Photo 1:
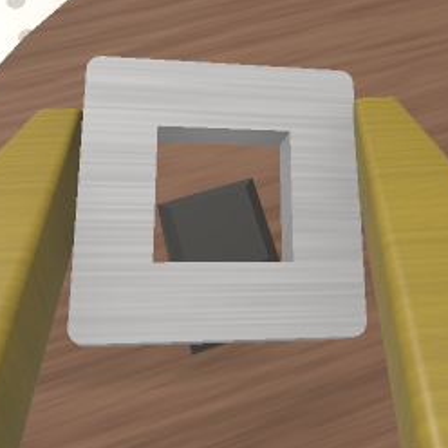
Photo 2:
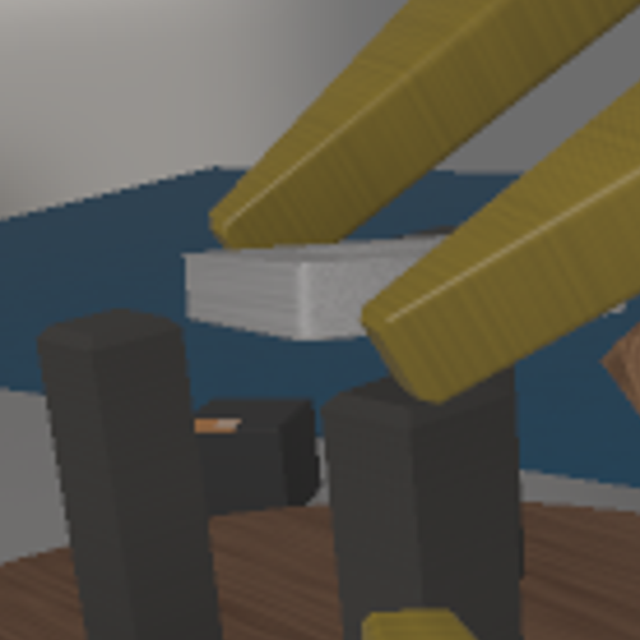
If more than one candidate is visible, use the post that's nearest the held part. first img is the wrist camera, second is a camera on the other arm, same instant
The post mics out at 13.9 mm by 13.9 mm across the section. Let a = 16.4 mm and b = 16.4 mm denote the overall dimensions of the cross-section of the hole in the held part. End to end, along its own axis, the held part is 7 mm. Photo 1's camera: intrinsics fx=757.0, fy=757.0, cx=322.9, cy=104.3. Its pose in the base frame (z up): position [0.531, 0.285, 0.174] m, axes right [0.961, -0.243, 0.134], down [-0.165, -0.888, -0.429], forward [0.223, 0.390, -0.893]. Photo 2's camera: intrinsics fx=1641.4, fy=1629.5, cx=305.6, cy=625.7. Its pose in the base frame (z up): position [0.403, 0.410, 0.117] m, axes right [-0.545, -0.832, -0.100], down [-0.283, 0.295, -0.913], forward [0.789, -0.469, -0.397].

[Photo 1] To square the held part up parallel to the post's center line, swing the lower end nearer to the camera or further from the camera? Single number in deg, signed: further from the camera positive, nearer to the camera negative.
-5
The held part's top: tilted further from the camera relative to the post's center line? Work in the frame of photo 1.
No
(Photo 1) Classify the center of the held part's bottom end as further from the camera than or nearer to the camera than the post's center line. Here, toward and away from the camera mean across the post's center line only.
Further
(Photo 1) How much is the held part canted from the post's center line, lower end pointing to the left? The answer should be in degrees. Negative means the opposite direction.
6
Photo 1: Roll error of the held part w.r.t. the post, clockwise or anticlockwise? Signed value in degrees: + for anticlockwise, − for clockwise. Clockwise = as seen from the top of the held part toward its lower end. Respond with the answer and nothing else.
-16
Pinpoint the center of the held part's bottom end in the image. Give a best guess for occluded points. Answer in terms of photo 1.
(218, 205)
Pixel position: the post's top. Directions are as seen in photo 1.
(219, 233)
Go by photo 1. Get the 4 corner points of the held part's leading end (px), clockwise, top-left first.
(89, 75), (339, 89), (351, 339), (70, 347)
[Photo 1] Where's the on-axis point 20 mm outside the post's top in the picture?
(221, 184)
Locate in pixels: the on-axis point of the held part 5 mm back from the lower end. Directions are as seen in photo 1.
(223, 196)
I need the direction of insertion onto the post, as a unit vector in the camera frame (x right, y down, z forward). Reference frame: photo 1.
[-0.13, 0.43, 0.89]
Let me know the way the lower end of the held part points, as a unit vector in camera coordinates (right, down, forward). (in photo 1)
[-0.24, 0.34, 0.91]
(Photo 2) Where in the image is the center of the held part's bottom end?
(395, 315)
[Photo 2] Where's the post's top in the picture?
(413, 386)
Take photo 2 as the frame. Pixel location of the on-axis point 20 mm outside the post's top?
(398, 190)
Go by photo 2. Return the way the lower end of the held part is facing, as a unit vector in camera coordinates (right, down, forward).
[0.05, 0.96, 0.27]
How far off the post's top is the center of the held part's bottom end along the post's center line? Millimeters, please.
7.8 mm
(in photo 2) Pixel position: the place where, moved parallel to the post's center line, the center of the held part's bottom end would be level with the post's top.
(401, 389)
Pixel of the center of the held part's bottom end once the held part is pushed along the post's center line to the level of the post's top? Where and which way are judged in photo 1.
(217, 222)
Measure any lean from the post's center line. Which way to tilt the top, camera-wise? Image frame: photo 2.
Toward the camera.
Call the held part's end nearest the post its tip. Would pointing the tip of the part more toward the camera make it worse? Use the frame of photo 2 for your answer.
Yes
